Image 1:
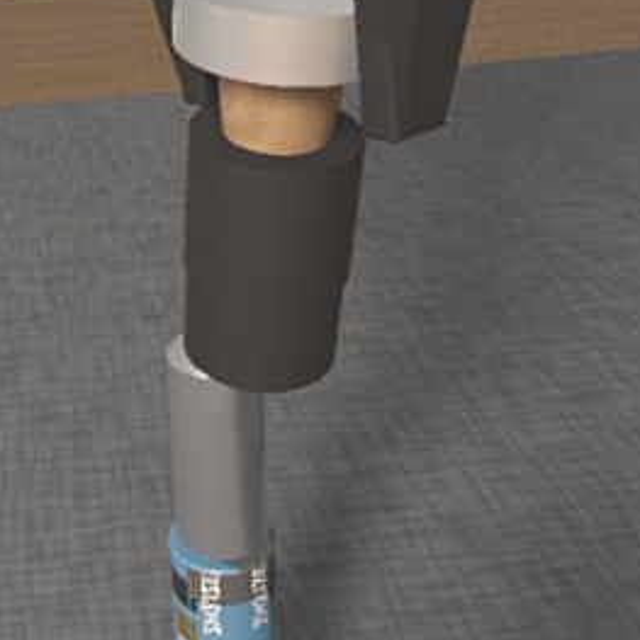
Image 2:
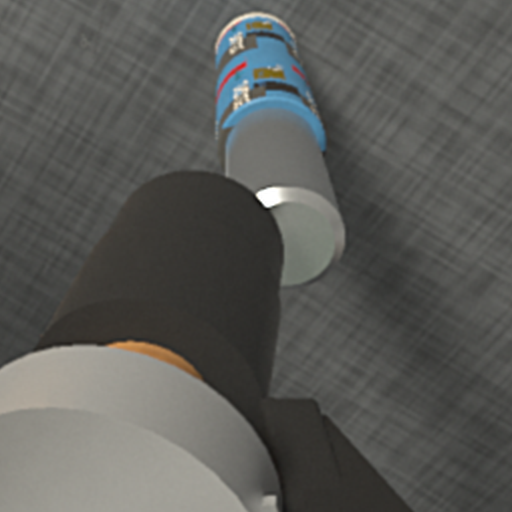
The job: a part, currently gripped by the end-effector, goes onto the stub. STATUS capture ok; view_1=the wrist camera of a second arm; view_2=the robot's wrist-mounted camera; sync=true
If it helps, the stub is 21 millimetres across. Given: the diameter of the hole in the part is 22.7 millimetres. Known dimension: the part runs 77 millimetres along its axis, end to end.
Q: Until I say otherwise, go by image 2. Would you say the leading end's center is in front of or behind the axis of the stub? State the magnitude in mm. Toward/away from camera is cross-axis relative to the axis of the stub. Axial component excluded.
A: 4 mm in front
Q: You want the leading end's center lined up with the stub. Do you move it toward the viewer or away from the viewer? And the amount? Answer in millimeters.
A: 4 mm away
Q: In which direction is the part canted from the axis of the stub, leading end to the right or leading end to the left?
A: Right
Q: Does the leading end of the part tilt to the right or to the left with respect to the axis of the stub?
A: Right
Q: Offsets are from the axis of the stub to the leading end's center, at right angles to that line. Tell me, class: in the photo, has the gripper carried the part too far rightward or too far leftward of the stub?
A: It has carried it too far leftward.
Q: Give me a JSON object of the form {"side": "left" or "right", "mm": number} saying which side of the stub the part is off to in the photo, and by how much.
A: {"side": "left", "mm": 16}
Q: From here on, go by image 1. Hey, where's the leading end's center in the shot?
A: x=258, y=345
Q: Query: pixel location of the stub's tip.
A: x=214, y=343
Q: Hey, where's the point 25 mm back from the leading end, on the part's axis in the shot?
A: x=267, y=240
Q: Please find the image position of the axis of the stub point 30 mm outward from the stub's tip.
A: x=208, y=217
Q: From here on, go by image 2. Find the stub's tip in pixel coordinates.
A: x=286, y=244
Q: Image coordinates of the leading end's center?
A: x=196, y=249
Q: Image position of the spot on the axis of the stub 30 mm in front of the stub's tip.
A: x=300, y=328
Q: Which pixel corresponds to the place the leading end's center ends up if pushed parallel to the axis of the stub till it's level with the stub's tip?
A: x=197, y=231
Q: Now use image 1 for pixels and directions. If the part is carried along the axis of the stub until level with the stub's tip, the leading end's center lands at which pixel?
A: x=259, y=377
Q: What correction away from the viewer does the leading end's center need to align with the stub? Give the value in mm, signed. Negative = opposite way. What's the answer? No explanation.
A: +14
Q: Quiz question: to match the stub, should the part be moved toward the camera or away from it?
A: Away from it
